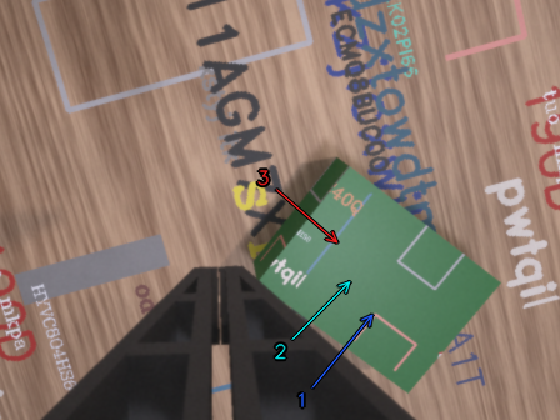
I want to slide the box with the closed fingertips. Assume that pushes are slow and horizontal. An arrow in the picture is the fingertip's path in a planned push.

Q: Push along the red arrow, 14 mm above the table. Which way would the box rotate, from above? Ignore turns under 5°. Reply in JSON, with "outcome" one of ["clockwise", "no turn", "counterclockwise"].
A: {"outcome": "no turn"}
